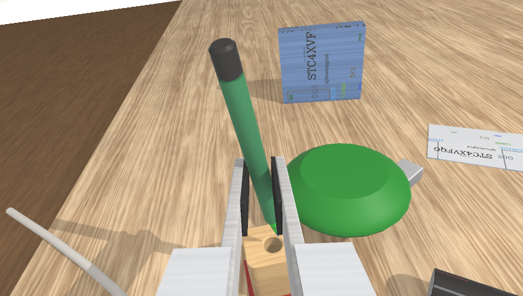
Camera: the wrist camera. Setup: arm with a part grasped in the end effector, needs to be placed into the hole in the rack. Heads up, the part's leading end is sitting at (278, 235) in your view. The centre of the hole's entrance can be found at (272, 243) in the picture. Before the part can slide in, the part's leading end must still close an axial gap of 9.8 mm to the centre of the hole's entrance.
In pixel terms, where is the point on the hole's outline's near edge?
(273, 251)
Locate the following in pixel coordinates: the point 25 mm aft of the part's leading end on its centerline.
(270, 208)
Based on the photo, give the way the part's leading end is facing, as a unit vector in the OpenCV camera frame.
[0.19, 0.70, 0.69]
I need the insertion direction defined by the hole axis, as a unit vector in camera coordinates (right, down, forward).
[0.10, 0.76, 0.64]
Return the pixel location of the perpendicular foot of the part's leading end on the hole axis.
(271, 233)
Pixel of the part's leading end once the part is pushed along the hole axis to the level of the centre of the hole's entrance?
(279, 246)
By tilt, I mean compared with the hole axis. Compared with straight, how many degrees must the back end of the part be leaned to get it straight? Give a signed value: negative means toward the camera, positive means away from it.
+4°
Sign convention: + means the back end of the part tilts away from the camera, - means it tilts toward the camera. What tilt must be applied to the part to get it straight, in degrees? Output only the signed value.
+4
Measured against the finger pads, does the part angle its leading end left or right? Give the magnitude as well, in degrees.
10° right
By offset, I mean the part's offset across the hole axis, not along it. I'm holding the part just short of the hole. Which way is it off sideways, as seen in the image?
Right.
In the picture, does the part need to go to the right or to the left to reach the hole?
It needs to go to the left.
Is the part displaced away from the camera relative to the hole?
No
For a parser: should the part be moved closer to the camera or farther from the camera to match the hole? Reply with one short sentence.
It should be moved farther from the camera.
